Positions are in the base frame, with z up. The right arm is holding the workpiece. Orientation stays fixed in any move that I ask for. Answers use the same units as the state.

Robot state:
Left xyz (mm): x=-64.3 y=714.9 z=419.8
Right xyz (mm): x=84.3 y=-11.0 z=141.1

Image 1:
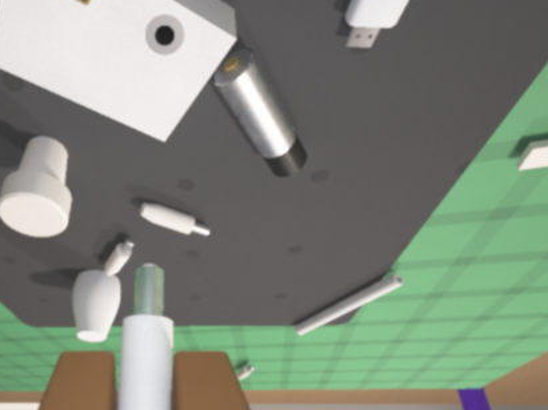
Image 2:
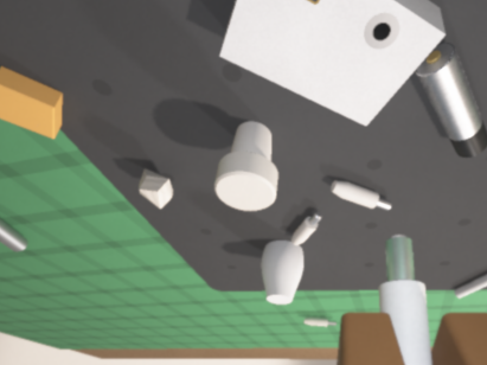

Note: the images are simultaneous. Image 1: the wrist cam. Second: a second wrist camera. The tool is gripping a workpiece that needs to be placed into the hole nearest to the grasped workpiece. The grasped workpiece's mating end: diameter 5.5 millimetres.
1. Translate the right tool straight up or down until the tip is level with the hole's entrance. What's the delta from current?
x=0.0 y=0.0 z=-76.5
